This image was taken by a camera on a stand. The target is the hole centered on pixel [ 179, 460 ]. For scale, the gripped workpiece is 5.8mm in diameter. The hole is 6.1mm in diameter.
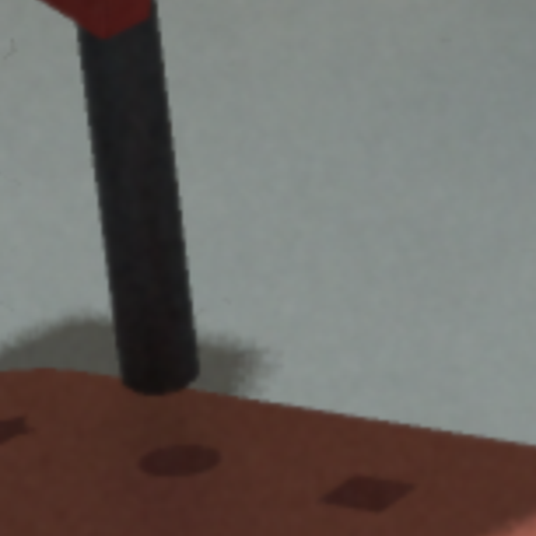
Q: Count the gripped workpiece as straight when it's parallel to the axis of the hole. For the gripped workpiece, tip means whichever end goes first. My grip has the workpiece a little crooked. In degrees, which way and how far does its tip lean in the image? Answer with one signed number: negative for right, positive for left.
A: -2°
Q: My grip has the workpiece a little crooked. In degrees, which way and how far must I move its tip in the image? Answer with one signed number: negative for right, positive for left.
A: 2°
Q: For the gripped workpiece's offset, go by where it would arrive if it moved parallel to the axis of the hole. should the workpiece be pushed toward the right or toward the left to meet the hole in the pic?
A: toward the right
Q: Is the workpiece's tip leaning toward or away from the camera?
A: It's leaning away from the camera.
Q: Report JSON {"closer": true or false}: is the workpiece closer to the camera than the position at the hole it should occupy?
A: {"closer": false}
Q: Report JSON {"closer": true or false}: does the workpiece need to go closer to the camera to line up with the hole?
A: {"closer": true}
